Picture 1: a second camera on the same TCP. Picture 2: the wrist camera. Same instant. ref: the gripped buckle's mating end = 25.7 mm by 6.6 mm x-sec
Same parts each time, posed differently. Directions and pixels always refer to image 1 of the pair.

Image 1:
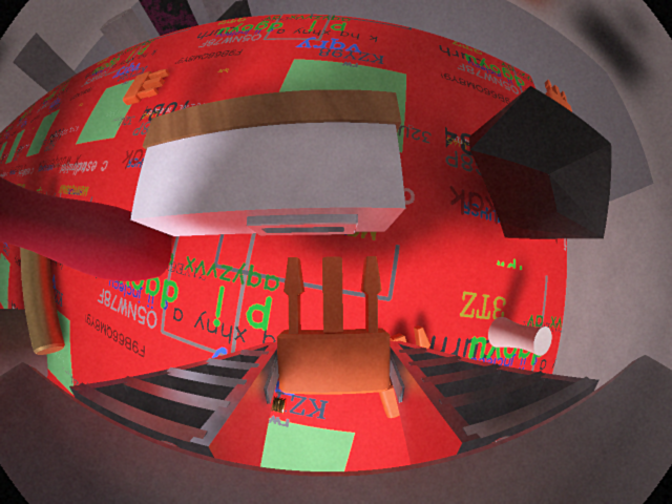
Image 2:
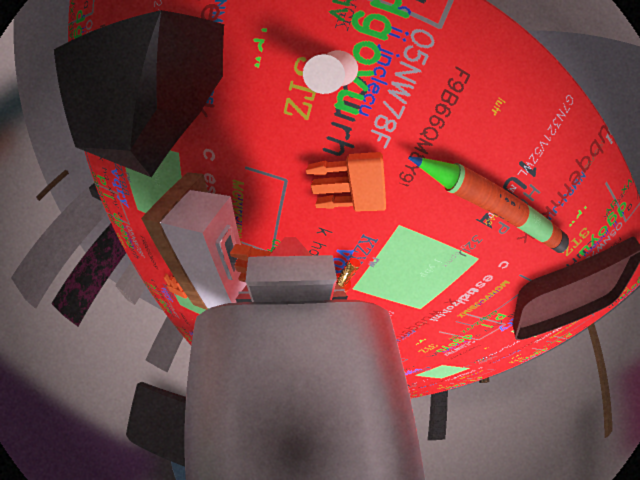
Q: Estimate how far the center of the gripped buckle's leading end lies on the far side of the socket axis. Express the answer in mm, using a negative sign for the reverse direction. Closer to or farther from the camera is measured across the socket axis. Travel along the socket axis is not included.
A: -12

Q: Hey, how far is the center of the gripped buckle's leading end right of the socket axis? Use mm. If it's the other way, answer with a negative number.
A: 9

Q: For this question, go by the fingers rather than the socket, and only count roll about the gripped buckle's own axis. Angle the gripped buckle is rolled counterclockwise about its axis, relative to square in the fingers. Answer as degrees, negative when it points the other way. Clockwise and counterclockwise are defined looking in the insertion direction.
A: 0
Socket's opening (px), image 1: [303, 230]

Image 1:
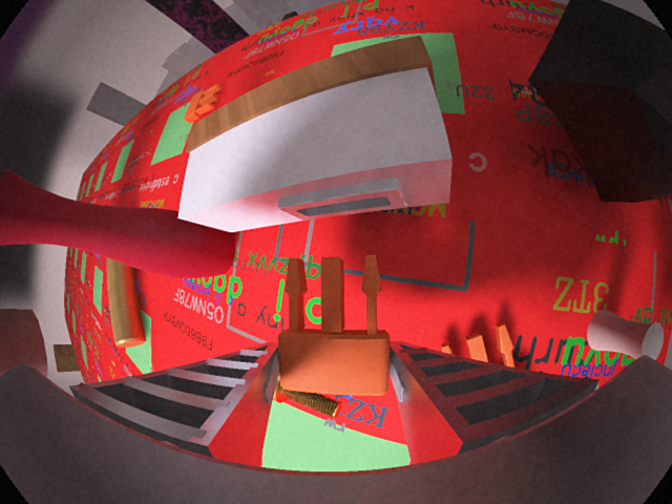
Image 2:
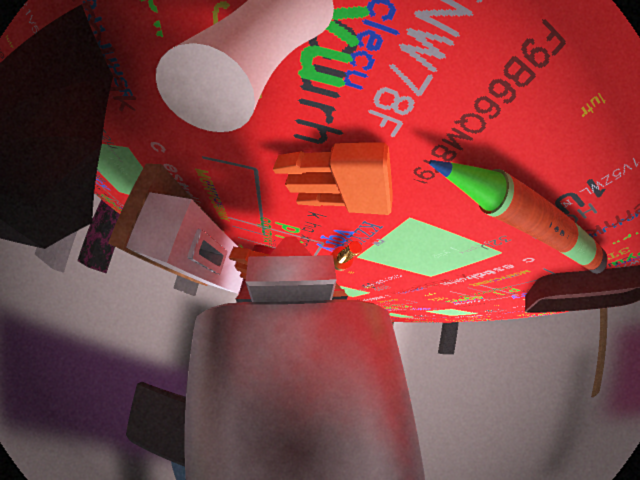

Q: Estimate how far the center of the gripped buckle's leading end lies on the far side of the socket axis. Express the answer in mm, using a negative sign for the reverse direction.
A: 1

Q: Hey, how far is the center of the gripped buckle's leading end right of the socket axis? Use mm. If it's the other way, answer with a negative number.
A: -3

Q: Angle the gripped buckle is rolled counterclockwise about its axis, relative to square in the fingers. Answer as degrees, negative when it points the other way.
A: 11
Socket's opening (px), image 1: [342, 207]

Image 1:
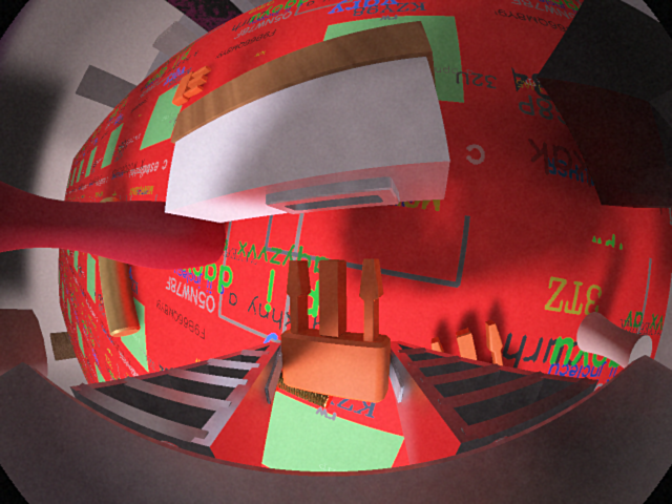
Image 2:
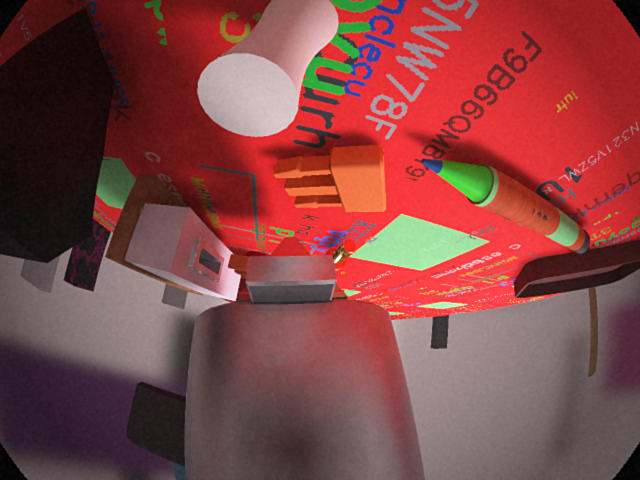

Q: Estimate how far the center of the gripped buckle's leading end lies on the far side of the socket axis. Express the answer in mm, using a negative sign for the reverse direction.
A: 0

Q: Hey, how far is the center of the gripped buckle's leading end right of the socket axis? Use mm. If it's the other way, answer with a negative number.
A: 0

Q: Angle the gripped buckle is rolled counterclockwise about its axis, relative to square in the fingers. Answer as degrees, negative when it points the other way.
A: 23
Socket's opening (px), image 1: [332, 203]

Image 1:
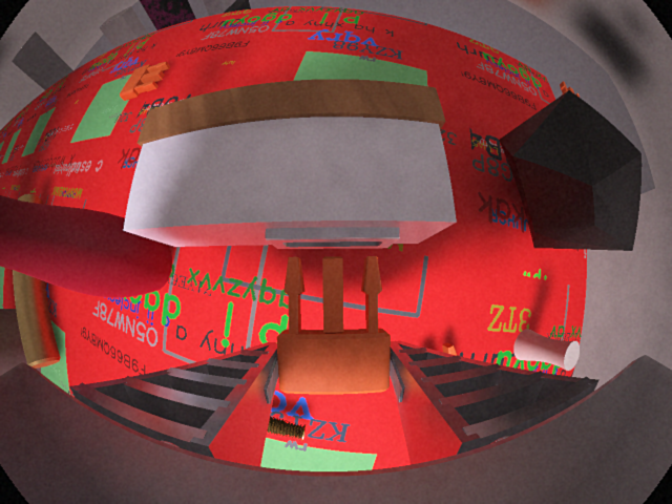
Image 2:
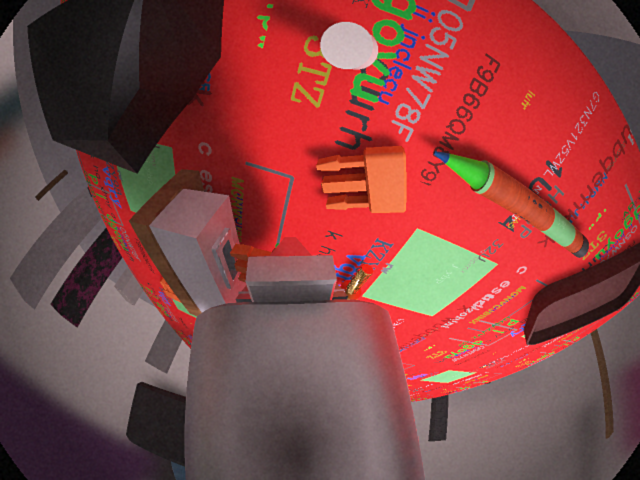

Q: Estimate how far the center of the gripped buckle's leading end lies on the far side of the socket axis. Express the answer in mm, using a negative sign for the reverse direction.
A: 0

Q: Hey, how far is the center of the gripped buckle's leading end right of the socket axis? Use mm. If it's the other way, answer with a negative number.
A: 0

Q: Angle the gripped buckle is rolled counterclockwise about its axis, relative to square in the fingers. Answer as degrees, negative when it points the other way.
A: 0
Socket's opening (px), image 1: [332, 244]

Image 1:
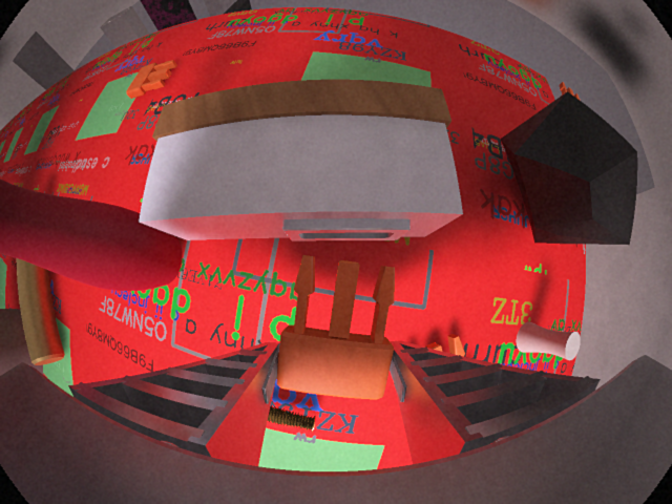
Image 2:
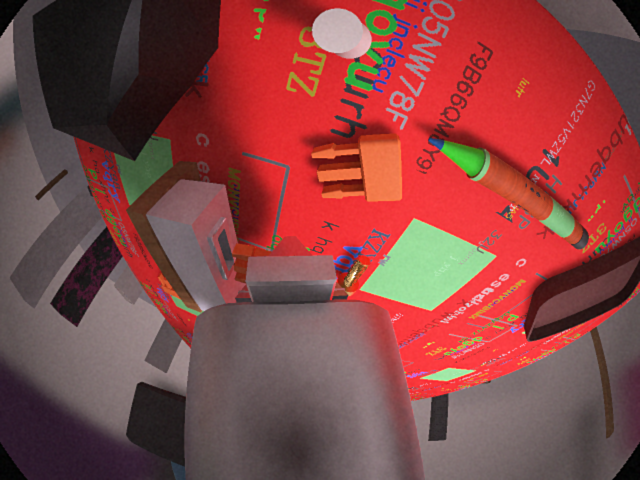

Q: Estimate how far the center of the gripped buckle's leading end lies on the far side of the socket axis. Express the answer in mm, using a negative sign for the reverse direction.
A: -6

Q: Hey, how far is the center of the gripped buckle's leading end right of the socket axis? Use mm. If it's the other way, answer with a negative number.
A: 1

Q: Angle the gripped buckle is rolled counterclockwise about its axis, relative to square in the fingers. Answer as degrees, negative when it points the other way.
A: 0
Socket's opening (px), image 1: [346, 235]

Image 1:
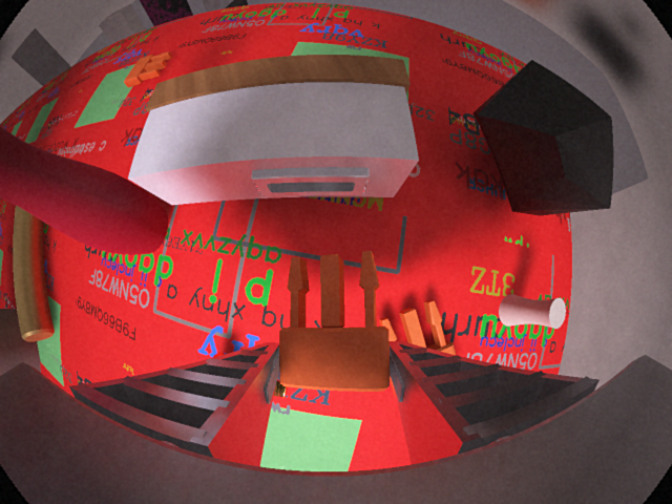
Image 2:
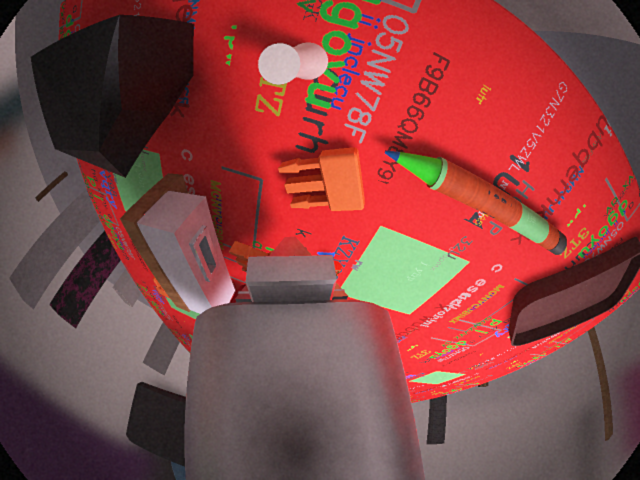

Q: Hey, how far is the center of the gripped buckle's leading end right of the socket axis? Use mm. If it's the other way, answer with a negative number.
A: 6

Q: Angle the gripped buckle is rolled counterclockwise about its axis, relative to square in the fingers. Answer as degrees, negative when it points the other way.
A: 14
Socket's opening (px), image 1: [310, 187]
